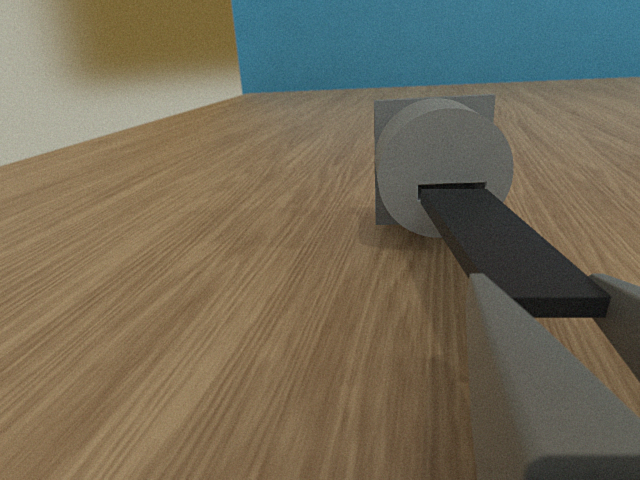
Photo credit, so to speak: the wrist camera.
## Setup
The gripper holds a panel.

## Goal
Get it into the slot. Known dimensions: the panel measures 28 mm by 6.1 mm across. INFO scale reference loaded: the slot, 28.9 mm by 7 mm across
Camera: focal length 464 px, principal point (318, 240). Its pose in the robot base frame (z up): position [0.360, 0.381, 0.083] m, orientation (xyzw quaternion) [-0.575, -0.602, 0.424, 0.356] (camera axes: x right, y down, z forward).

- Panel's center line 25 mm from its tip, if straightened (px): (465, 215)
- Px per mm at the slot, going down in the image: 2.2
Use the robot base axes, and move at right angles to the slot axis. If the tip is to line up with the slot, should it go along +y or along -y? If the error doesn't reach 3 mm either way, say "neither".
neither
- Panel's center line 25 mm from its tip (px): (471, 215)
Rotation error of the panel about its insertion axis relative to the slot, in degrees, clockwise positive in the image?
+3
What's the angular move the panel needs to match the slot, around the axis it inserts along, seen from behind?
3 degrees counterclockwise
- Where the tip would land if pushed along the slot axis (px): (450, 191)
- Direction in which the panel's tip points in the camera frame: [0.00, -0.39, 0.92]
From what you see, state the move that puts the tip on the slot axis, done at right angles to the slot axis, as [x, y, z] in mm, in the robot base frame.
[0.0, 0.3, 0.0]
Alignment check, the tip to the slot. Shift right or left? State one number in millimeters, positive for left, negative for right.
-0.3
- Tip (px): (453, 195)
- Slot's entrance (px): (451, 191)
